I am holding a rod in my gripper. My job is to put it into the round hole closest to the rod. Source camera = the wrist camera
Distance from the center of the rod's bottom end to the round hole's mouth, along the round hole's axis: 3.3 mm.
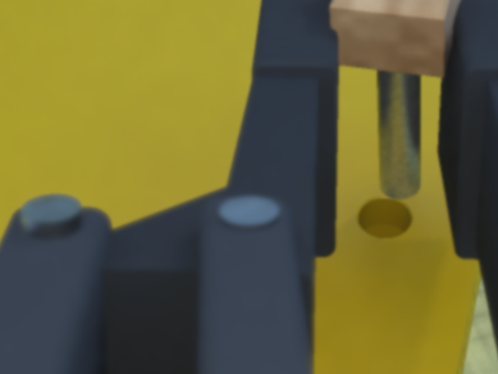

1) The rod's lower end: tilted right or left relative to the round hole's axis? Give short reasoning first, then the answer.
Lower end at (400, 184)
20 mm back along its center line: (398, 64)
If it were straight, that would be at (405, 64)
The difference has a component of 6.7 px left
At about 8.74 px/mm, that's 6.7 / 8.74 = 0.8 mm
Its back end leans asin(0.8 / 20) = 2° that way, so its lower end points right
So: Right
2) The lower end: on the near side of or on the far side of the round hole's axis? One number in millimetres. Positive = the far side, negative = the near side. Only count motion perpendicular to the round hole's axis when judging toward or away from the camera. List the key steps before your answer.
Lower end at (400, 184), round hole at (384, 216)
Gap along the axis ≈ 3.3 mm
Pushed straight in, it lands at (399, 202)
Its miss has a component of 15.1 px to the far side
Scale that way ≈ 5.93 px/mm
Offset = 15.1 / 5.93 = 2.5 mm
So: 2.5
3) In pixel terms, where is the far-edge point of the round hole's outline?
(385, 197)
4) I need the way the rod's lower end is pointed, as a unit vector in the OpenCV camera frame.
[0.05, 0.74, 0.67]
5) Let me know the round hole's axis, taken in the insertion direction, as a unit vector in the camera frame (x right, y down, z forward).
[0.02, 0.73, 0.68]
